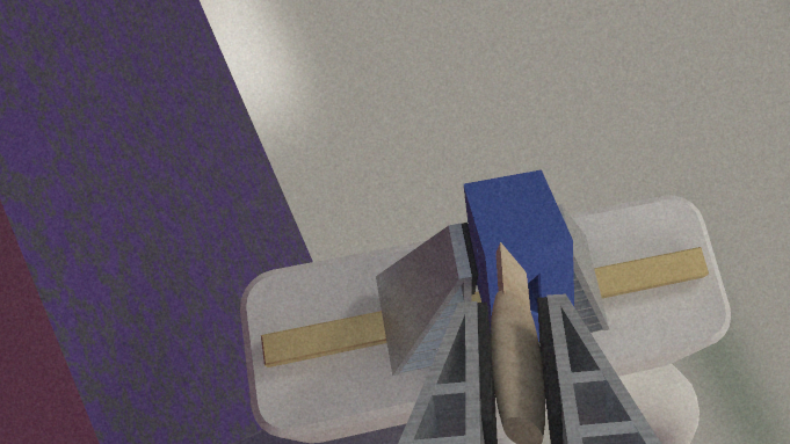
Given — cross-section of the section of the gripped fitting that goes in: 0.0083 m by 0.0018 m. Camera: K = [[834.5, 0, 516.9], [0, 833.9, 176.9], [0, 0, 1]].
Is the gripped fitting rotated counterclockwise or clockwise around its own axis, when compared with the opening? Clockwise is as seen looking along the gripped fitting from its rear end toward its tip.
Counterclockwise
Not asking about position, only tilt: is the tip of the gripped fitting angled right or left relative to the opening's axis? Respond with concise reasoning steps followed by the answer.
Tip at (508, 259)
30 mm back along its center line: (521, 407)
If it were straight, that would be at (556, 399)
The difference has a component of 35.9 px left
At about 7.36 px/mm, that's 35.9 / 7.36 = 4.9 mm
Its rear end leans asin(4.9 / 30) = 9° that way, so its tip points right
Final answer: Right
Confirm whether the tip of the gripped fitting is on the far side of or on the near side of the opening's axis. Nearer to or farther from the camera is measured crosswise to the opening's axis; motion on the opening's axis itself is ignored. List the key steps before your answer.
Tip at (508, 259), opening at (532, 297)
Gap along the axis ≈ 11.4 mm
Pushed straight in, it lands at (494, 217)
Its miss has a component of 87.4 px to the near side
Scale that way ≈ 4.05 px/mm
Offset = 87.4 / 4.05 = 21.6 mm
Final answer: Near side
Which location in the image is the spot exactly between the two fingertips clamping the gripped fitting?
(514, 326)
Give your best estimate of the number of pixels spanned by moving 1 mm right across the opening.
5.2
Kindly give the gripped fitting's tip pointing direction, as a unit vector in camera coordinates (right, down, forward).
[-0.06, -0.60, 0.80]
